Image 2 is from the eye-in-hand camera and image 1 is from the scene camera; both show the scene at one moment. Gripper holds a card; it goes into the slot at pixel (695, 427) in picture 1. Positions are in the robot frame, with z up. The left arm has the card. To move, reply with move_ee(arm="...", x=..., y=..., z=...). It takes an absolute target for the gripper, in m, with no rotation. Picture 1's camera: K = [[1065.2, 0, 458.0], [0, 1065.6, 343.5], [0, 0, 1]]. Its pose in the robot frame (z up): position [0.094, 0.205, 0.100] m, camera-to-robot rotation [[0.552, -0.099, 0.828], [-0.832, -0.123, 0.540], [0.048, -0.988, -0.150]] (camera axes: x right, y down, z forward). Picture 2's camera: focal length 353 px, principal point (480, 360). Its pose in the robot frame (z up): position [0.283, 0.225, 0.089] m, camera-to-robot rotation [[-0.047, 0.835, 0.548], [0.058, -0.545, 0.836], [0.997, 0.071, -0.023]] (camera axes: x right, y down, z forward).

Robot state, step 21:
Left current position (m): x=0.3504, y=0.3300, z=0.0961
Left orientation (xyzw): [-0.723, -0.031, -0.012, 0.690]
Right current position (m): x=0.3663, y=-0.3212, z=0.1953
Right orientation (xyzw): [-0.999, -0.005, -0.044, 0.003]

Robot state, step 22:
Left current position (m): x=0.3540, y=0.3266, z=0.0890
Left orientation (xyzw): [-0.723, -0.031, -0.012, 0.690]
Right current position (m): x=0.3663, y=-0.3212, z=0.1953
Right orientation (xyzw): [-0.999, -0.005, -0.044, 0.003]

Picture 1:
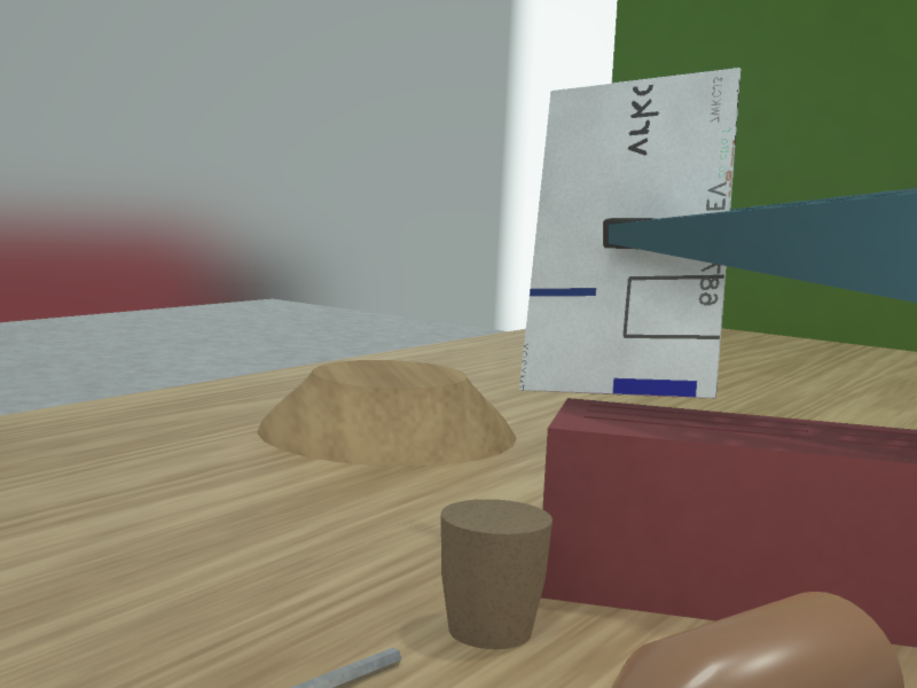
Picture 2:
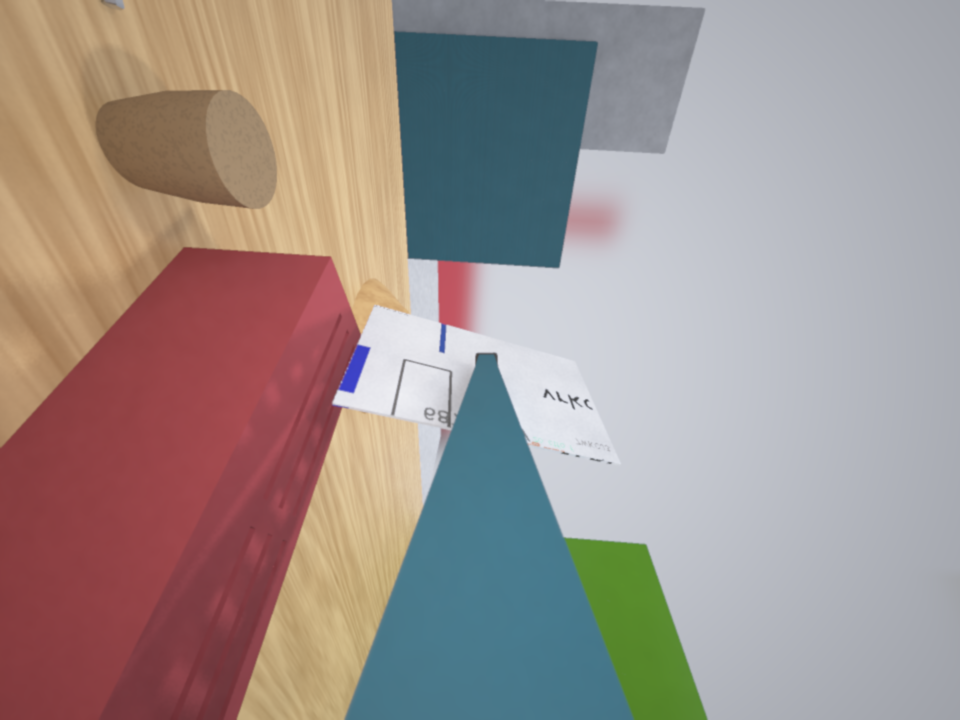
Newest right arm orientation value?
[-0.999, -0.005, -0.044, 0.003]
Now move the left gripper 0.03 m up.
move_ee(arm="left", x=0.3540, y=0.3266, z=0.1190)
